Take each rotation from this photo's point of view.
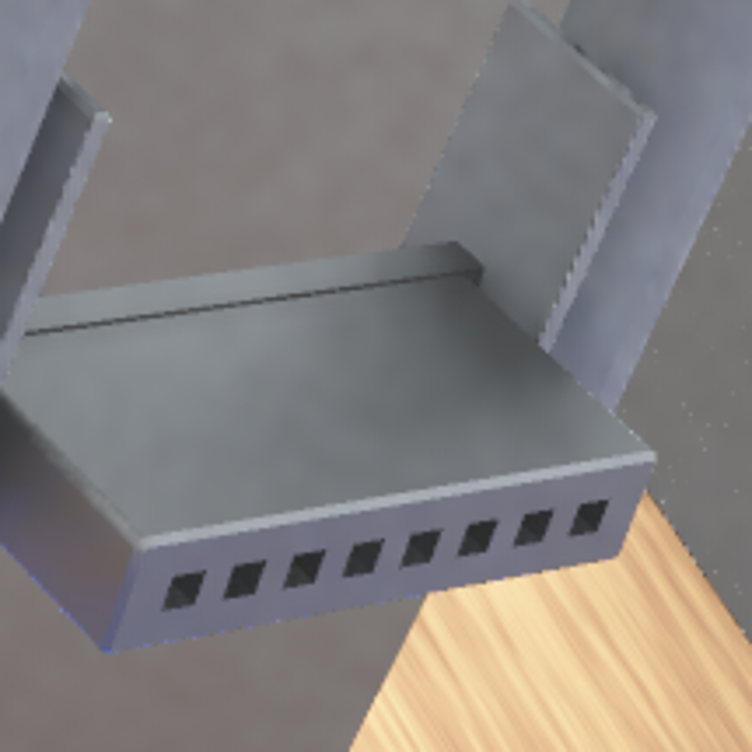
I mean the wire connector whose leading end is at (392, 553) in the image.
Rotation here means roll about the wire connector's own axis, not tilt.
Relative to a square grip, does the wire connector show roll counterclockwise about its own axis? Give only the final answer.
yes
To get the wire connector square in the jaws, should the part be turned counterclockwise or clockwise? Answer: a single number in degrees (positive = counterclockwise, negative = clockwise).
-6
